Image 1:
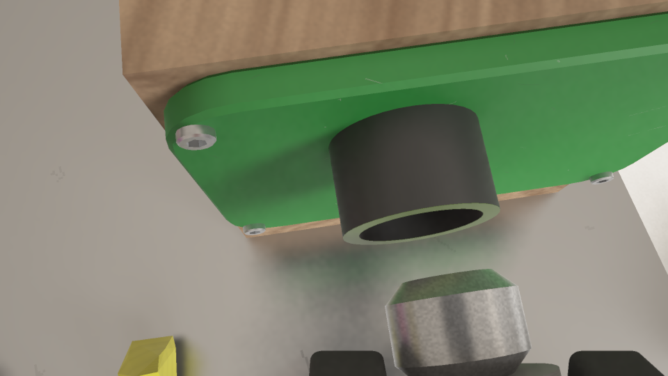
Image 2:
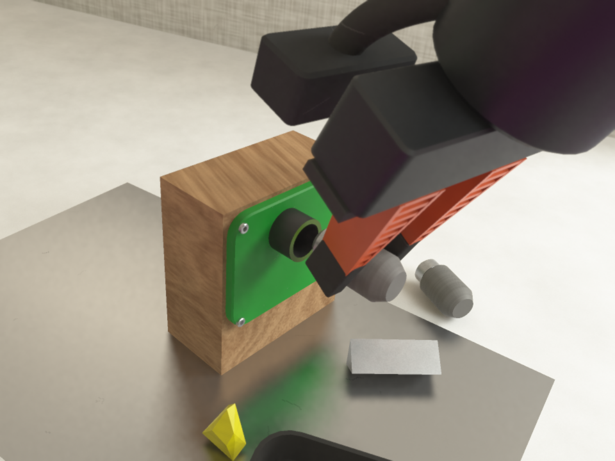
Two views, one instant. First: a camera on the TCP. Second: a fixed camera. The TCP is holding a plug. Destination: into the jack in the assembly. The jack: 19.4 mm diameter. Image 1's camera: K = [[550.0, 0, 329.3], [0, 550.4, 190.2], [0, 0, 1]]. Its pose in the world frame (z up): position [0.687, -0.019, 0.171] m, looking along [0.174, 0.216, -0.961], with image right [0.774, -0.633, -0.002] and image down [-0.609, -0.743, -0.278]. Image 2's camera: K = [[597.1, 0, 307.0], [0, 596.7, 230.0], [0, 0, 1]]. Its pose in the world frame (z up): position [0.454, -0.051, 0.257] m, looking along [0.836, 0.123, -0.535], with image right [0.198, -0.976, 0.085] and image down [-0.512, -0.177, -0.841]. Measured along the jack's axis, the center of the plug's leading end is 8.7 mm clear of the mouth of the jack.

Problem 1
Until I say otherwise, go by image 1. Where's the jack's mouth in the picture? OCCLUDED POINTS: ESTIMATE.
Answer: (420, 226)
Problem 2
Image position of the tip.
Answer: (446, 276)
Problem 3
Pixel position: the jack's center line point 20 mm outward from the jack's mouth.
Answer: (446, 358)
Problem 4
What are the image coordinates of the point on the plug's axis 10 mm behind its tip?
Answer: (460, 347)
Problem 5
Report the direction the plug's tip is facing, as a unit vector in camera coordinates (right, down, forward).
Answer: [-0.14, -0.96, 0.24]
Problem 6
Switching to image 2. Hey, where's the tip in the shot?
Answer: (321, 240)
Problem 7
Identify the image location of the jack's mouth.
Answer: (305, 240)
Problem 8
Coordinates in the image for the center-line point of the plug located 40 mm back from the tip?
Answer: (383, 279)
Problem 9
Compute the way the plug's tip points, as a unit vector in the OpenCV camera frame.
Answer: [-0.73, -0.45, 0.52]
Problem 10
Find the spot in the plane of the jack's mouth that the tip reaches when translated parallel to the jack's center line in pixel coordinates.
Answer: (308, 233)
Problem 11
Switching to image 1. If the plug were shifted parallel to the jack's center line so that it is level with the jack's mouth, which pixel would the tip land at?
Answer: (434, 218)
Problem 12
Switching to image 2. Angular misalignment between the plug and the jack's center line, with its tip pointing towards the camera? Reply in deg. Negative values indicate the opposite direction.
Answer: 1
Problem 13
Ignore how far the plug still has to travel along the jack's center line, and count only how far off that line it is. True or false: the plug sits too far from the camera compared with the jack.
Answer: False
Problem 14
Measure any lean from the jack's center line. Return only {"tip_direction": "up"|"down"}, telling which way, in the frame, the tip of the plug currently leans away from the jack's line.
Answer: {"tip_direction": "up"}
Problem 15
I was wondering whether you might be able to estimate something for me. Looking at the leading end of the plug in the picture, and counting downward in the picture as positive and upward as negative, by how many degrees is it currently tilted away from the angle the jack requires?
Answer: -2°
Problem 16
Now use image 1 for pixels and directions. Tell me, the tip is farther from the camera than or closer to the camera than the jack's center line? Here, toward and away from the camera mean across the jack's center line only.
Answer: Closer
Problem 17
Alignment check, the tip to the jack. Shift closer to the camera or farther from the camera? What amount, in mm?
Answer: Farther, 4 mm
